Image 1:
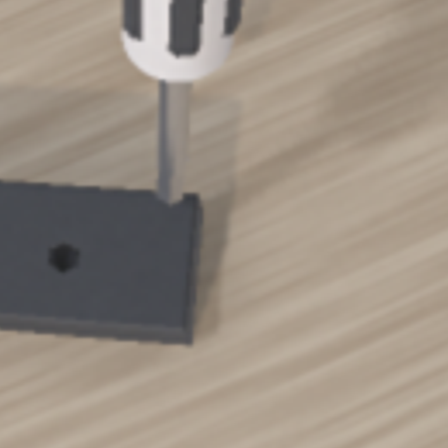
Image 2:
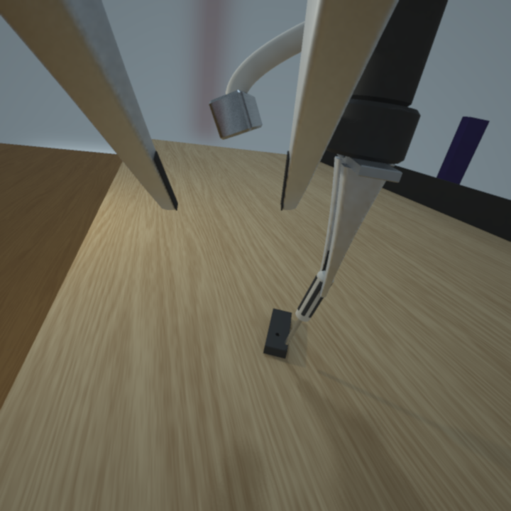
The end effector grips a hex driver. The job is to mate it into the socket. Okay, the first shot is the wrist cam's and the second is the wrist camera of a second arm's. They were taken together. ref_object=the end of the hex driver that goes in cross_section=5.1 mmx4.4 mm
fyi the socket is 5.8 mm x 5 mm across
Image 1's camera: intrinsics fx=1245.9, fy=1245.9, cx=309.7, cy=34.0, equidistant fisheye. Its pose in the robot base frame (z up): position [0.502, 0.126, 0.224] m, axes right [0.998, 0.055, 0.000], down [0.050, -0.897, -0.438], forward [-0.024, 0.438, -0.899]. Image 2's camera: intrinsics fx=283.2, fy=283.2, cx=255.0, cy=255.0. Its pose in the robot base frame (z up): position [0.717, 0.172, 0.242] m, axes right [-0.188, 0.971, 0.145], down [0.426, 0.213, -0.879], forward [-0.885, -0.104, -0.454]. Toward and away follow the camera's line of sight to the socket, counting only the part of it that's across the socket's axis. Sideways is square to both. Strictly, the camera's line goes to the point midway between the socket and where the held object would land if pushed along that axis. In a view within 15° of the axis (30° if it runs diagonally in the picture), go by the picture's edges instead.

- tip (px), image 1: (170, 192)
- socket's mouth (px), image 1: (64, 256)
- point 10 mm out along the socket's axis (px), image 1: (53, 240)
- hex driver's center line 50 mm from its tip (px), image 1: (178, 21)
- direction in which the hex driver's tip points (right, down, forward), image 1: [-0.12, 0.59, 0.80]
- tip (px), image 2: (286, 343)
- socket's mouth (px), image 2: (277, 334)
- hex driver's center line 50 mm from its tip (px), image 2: (304, 313)
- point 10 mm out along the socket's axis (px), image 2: (279, 327)
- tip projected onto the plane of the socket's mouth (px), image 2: (285, 348)
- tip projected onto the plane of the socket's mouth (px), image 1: (174, 205)

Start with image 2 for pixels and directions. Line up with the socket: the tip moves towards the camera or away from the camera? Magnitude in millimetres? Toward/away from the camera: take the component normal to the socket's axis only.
away, 18 mm

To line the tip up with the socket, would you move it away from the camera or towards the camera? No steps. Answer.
away

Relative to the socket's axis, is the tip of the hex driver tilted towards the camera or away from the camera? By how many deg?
away, 6°

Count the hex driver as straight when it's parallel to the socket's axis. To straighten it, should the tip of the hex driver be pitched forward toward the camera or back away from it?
The tip should be pitched forward toward the camera.

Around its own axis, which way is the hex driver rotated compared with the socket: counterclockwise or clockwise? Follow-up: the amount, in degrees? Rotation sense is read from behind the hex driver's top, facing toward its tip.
Unclear from this view: probably between 8° clockwise and 22° counterclockwise. I'd look again from closer, or from another side.

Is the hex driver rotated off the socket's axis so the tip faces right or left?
left

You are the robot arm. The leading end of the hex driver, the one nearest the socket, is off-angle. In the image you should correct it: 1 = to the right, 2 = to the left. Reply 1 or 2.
1

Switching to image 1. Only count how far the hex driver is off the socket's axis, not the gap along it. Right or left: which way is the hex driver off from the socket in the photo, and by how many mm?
Right, 22 mm

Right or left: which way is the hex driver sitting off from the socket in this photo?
right
